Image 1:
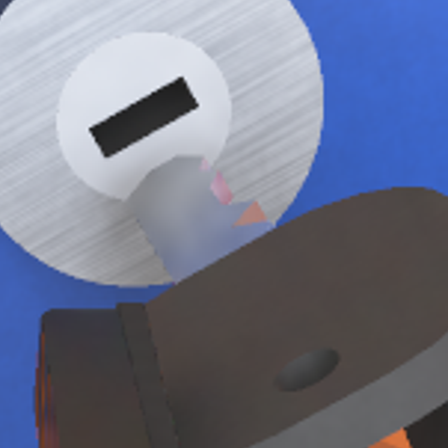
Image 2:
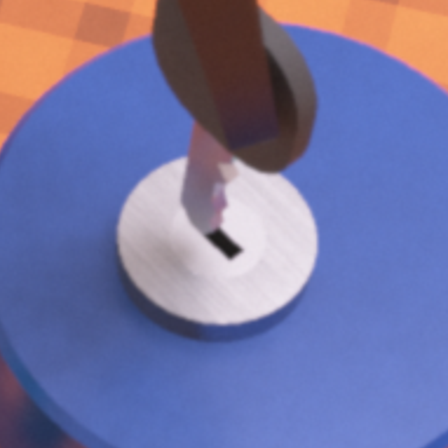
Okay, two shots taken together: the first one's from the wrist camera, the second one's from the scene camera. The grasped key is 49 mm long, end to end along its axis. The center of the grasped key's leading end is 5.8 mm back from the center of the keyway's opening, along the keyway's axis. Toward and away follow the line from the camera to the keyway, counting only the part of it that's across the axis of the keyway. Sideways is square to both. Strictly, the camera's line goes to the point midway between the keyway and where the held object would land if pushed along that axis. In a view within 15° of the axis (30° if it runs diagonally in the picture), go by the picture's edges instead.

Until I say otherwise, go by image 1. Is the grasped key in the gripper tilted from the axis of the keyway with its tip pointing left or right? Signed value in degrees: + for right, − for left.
-1

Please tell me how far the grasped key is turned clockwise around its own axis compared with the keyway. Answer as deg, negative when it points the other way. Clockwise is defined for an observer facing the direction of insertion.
0

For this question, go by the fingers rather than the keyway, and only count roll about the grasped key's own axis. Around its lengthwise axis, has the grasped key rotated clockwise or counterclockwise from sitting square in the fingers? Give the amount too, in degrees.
31 degrees counterclockwise

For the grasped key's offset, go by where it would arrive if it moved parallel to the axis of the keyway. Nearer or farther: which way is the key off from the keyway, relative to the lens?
Farther

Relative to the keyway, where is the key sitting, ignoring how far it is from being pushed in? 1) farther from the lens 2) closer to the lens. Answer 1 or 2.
1

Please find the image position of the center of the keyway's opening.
(143, 117)

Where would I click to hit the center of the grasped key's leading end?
(170, 175)

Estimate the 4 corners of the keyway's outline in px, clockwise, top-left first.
(88, 128), (182, 75), (199, 106), (105, 159)

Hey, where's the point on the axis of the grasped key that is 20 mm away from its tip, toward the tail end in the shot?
(227, 259)

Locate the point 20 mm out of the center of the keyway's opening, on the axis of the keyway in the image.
(189, 193)

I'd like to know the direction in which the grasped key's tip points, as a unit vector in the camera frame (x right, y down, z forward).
[-0.02, -0.35, 0.94]

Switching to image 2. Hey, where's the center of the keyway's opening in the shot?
(217, 237)

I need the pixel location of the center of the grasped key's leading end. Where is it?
(202, 225)

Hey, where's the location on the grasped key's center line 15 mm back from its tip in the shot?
(214, 165)

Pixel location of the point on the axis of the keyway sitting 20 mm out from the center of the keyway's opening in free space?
(232, 155)

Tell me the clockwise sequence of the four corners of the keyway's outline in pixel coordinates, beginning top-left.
(190, 224), (205, 212), (245, 250), (229, 262)

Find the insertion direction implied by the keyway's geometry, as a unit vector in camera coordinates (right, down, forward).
[-0.01, 0.40, 0.92]

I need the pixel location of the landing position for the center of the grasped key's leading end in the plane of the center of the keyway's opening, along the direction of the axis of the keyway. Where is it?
(198, 248)

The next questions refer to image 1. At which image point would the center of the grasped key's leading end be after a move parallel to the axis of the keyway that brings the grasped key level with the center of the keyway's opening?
(157, 154)
